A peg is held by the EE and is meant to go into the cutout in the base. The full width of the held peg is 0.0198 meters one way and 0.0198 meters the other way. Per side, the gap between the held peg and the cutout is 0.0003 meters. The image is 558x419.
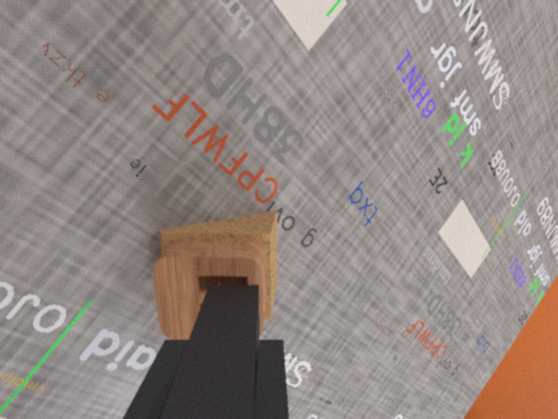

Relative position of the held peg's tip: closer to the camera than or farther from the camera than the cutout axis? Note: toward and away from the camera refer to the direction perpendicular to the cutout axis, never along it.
closer
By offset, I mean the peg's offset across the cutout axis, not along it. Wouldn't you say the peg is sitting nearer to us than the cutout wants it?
Yes
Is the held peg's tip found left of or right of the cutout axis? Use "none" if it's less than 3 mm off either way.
right
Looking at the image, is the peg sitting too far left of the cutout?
No
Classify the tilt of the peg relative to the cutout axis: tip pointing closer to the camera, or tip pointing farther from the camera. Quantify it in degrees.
farther, 5°
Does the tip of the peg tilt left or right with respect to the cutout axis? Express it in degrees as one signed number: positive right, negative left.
-2
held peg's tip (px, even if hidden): (234, 306)
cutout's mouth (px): (223, 298)
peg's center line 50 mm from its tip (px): (218, 400)
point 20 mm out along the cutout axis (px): (213, 328)
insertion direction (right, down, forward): [0.02, -0.30, 0.95]
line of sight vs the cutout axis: 34°
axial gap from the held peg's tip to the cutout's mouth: 5.9 mm
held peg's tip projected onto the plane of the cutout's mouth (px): (236, 298)
